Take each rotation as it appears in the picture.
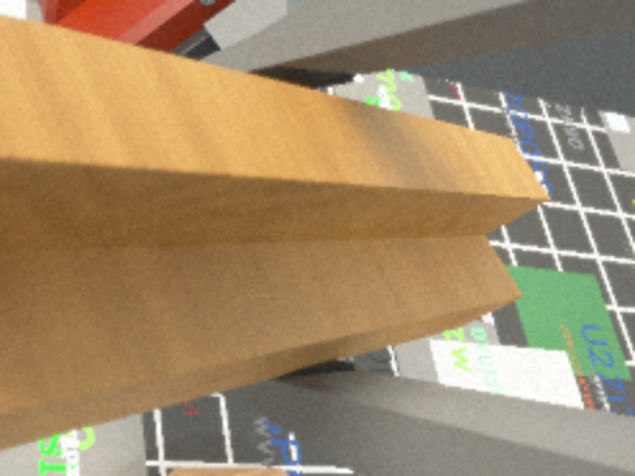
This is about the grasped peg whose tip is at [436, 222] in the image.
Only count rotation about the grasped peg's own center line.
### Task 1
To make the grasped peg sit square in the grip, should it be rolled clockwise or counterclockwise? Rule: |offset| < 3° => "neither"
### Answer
Clockwise

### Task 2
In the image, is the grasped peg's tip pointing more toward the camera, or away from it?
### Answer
Away

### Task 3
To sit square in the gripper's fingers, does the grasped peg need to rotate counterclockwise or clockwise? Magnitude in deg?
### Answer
Clockwise, 31°
